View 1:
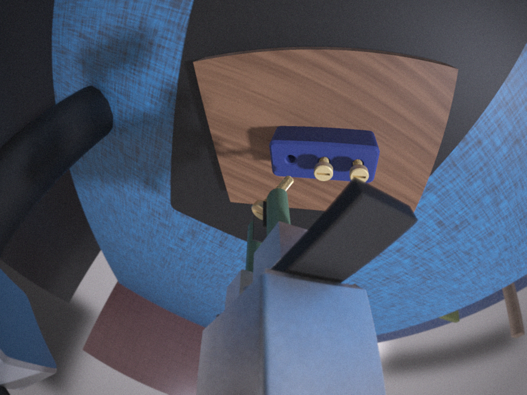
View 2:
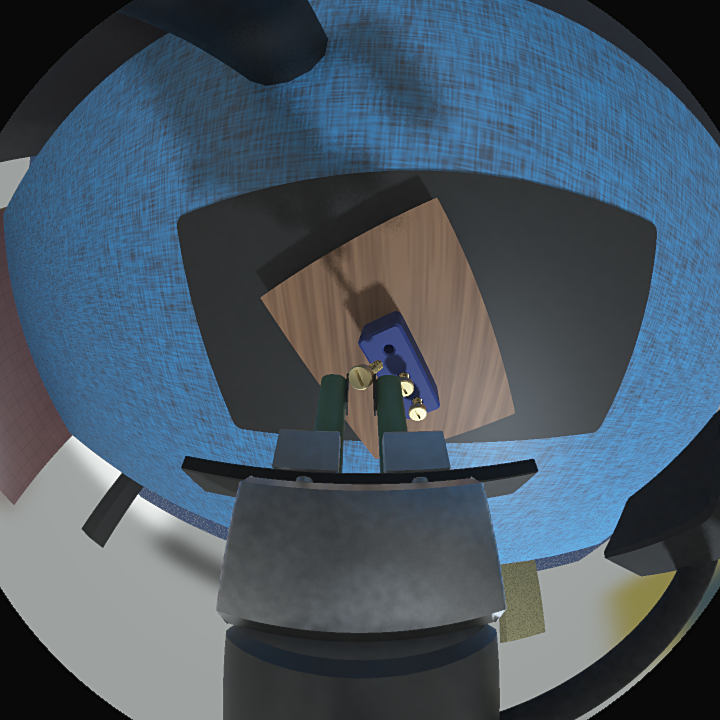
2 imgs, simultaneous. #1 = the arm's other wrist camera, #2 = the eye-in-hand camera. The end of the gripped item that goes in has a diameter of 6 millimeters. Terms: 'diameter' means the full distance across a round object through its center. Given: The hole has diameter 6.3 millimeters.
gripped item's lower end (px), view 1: [289, 179]
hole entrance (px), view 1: [290, 159]
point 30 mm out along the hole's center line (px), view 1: [281, 191]
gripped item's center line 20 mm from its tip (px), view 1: [271, 199]
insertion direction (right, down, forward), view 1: [0.24, -0.67, 0.70]
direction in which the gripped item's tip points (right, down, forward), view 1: [0.58, -0.61, 0.54]
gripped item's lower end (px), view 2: [378, 365]
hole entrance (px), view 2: [388, 349]
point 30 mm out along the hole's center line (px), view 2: [385, 377]
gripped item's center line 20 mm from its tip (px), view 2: [367, 372]
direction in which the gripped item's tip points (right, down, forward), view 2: [0.34, -0.17, 0.93]
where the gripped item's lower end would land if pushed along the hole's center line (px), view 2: [379, 355]
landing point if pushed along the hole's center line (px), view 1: [292, 168]
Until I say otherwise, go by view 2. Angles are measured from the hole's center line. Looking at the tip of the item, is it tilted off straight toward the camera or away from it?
Away
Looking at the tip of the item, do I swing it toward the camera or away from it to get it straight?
Toward
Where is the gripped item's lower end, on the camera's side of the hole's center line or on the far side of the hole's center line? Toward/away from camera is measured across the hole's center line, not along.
far side
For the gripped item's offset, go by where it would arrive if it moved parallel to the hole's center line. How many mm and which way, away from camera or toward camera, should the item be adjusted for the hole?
4 mm toward the camera.
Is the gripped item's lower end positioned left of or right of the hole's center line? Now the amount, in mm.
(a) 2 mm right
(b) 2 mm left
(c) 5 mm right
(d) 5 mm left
d
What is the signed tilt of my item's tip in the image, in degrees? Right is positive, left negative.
13°
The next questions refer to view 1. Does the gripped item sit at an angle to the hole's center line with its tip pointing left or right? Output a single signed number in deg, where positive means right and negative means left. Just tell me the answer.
21
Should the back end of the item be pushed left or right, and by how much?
Right, 21°
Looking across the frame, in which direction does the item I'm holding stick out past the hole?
To the right.
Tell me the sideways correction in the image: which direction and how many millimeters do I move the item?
Left, 3 mm
